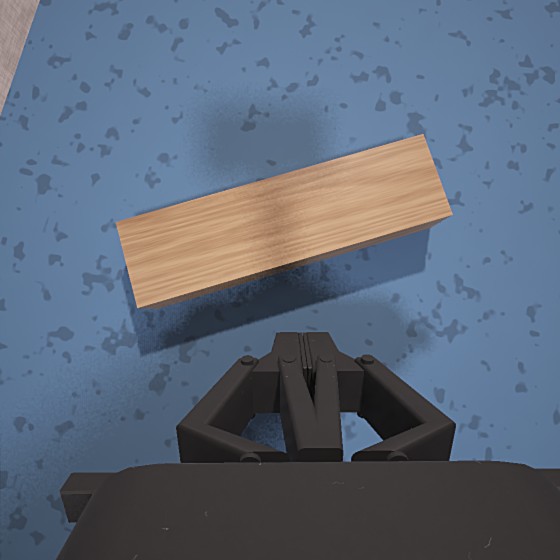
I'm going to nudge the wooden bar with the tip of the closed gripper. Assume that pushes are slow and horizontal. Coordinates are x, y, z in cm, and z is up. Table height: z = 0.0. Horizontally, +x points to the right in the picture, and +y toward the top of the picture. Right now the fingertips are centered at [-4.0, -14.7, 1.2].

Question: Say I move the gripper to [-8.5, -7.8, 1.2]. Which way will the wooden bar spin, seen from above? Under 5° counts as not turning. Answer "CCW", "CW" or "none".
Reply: CW

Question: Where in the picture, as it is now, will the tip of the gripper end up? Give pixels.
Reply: [203, 199]

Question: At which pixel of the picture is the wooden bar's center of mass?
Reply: [284, 225]
